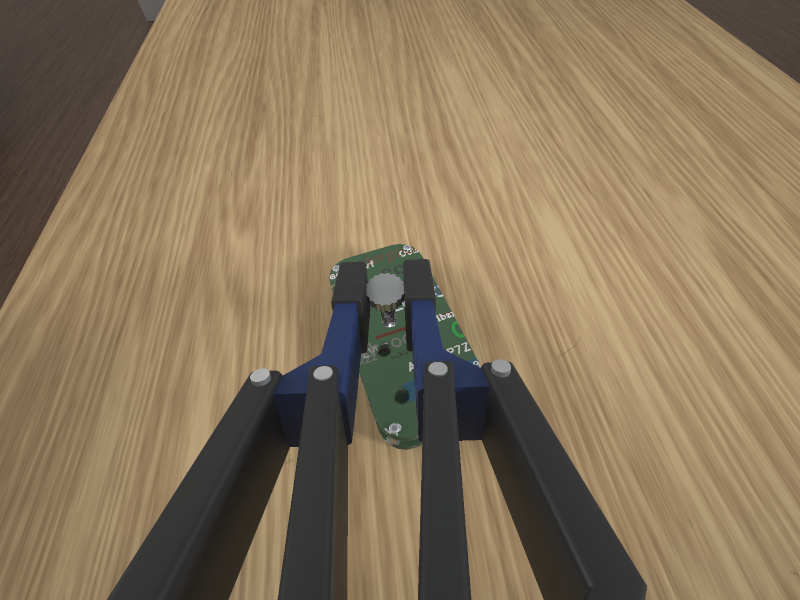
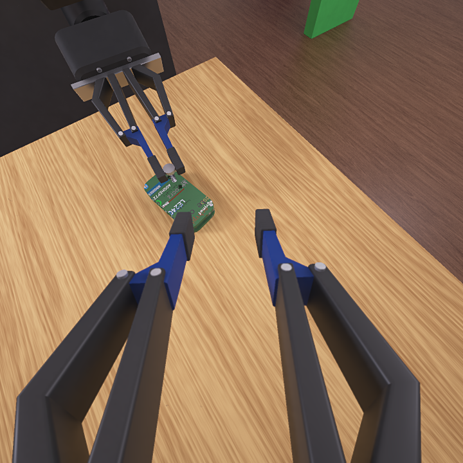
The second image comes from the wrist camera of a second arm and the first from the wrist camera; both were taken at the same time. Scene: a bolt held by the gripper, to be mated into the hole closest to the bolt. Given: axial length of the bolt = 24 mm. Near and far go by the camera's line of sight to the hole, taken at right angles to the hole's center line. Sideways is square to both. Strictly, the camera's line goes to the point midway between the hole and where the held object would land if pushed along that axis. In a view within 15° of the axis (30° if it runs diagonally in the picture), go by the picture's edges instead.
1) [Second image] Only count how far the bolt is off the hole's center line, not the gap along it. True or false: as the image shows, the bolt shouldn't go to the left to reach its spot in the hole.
True

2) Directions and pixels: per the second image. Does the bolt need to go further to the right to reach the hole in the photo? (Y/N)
Y

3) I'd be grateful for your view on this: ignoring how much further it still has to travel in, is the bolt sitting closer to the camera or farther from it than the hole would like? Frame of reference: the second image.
closer

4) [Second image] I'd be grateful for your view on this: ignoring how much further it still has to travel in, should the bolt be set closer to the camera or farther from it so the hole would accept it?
farther

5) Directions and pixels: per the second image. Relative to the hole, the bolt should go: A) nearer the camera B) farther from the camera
B
